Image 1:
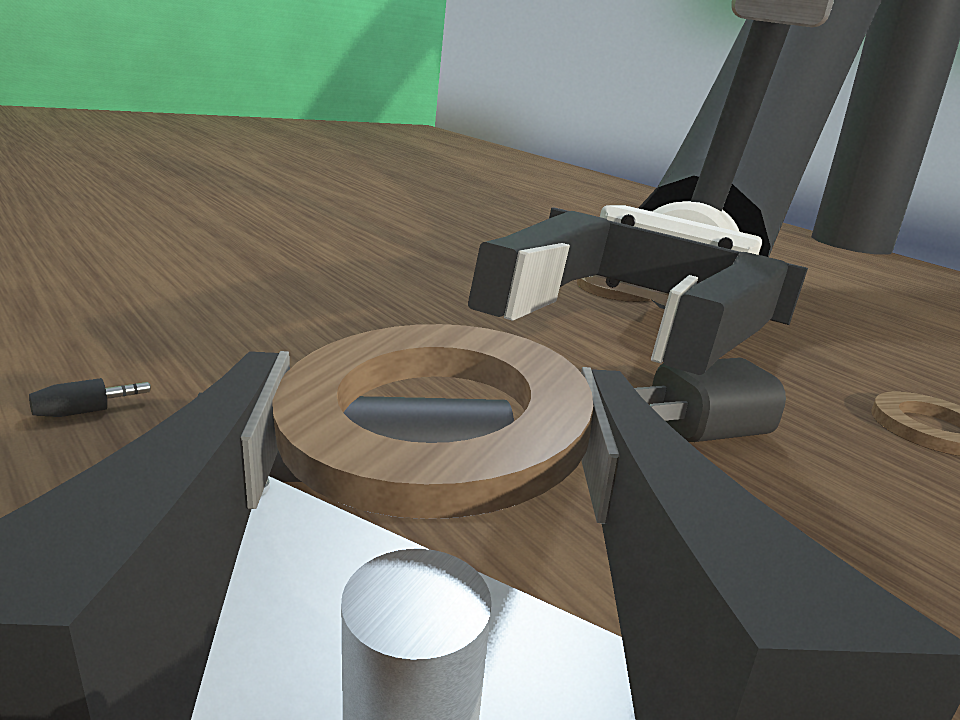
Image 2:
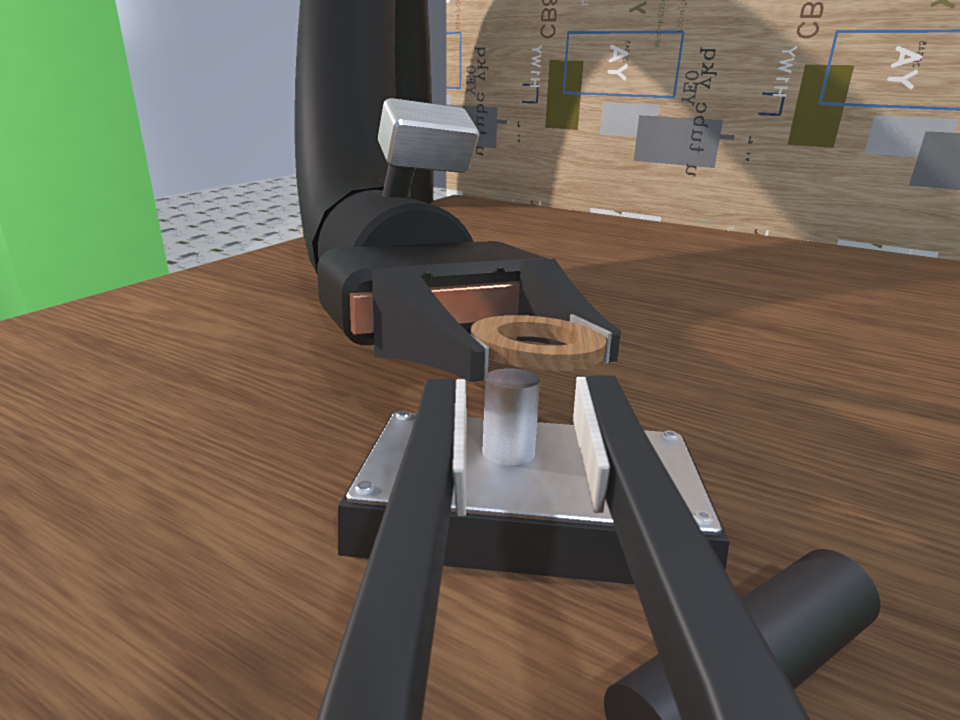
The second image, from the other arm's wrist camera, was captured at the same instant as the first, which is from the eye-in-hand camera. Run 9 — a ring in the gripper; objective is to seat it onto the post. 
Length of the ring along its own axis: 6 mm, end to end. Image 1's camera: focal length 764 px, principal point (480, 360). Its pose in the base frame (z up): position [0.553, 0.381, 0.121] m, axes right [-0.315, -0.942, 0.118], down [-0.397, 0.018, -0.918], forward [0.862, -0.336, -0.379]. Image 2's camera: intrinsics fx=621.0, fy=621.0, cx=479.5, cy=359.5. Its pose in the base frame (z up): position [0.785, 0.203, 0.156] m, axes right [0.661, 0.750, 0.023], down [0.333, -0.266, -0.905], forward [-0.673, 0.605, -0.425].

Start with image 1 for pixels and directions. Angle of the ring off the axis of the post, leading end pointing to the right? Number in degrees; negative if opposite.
3
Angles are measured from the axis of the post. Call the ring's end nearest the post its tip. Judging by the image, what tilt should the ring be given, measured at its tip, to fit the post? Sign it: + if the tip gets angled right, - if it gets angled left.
-3°
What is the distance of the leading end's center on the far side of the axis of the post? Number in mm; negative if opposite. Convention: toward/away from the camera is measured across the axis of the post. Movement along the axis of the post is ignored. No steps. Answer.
18.1
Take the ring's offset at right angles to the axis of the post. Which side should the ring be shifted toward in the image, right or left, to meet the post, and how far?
Left, 1.3 mm
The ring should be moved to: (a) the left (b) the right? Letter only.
a
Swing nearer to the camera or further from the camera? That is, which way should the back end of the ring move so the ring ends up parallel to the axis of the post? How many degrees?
0°
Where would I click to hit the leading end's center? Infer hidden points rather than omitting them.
(434, 421)
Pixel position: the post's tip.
(417, 599)
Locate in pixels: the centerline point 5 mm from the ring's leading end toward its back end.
(434, 392)
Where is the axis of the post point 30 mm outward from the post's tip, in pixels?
(425, 416)
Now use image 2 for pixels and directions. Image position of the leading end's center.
(536, 348)
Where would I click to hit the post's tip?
(512, 378)
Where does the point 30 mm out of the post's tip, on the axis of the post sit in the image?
(516, 302)
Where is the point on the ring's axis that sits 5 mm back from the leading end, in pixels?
(538, 334)
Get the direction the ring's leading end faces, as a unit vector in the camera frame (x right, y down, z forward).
[-0.08, 0.94, 0.32]
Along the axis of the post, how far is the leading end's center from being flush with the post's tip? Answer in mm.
18.1 mm
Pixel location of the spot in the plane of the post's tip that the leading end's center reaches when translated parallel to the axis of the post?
(533, 396)
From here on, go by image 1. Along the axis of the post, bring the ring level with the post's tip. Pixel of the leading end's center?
(429, 517)
